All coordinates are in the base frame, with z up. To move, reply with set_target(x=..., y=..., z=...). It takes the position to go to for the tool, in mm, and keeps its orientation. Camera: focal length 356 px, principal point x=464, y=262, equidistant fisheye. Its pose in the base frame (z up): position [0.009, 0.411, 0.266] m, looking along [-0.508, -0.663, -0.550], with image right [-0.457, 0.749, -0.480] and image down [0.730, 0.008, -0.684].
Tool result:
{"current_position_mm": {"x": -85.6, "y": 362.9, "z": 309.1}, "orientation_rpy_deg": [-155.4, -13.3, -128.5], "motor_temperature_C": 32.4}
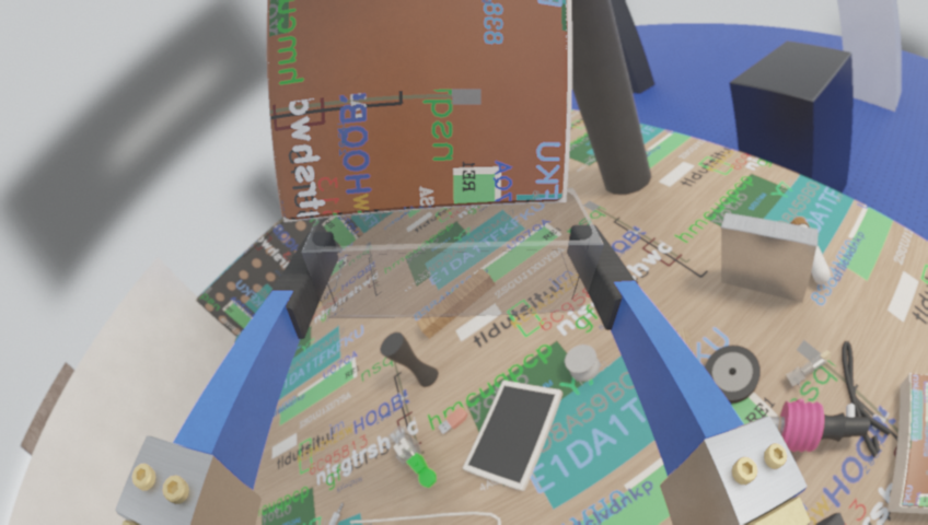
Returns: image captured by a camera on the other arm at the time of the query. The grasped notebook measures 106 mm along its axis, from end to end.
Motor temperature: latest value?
32.4 C
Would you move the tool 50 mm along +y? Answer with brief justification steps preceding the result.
Now at {"x": -85.6, "y": 362.9, "z": 309.1}
Move by {"x": 0.0, "y": 50.0, "z": 0.0}
x: -85.6 + 0.0 = -85.6
y: 362.9 + 50.0 = 412.9
z: 309.1 + 0.0 = 309.1
Final answer: set_target(x=-85.6, y=412.9, z=309.1)
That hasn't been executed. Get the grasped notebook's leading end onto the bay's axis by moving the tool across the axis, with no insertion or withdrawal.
set_target(x=-89.3, y=368.1, z=305.6)
